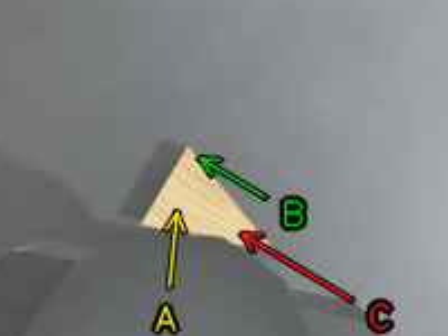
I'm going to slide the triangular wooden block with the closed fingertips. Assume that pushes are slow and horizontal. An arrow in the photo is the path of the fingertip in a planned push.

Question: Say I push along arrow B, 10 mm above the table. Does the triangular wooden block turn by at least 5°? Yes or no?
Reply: Yes
